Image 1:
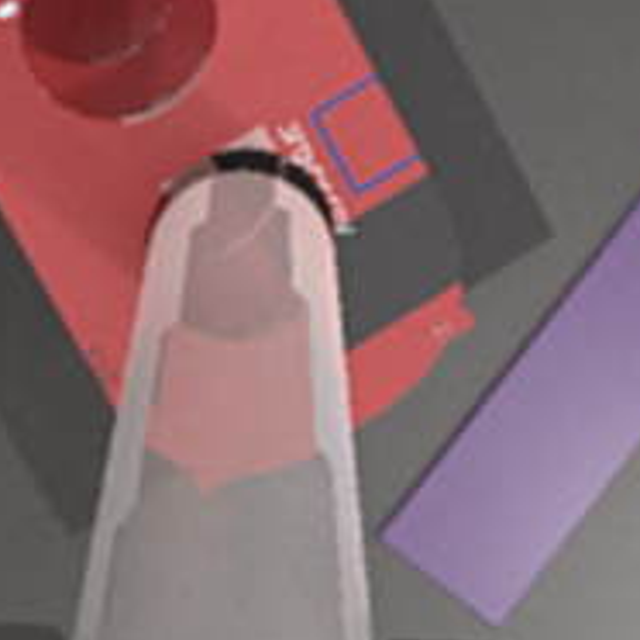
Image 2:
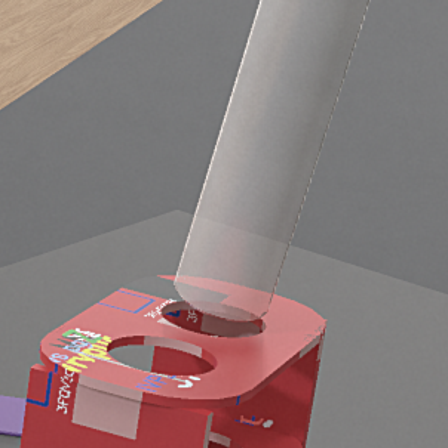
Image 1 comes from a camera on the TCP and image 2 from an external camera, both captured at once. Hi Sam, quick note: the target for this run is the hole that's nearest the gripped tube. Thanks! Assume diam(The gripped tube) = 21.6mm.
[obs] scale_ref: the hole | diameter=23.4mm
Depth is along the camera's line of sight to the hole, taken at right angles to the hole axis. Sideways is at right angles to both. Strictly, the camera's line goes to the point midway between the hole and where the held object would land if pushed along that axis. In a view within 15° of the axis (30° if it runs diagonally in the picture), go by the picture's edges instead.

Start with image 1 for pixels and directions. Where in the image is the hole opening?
[241, 244]
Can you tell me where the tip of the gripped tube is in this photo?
[241, 261]
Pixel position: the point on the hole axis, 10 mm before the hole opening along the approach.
[257, 271]
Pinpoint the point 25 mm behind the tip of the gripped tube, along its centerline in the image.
[237, 337]
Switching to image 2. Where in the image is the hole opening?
[213, 318]
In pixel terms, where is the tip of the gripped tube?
[220, 298]
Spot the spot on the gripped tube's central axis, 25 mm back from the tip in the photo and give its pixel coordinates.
[252, 199]
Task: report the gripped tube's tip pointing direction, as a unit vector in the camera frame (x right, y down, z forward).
[-0.30, 0.83, 0.47]
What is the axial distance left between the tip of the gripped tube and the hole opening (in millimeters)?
5.1
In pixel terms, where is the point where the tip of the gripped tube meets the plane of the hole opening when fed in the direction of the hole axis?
[217, 320]
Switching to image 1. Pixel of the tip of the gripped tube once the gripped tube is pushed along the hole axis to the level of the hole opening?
[233, 247]
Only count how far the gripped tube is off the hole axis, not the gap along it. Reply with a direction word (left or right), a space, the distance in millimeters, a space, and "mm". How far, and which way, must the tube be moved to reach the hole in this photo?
right 1.0 mm
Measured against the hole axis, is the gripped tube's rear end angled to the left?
Yes
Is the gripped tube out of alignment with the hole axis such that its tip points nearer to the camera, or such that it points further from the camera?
Further
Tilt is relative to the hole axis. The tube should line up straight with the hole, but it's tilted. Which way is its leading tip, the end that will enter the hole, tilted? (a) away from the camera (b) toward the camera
a
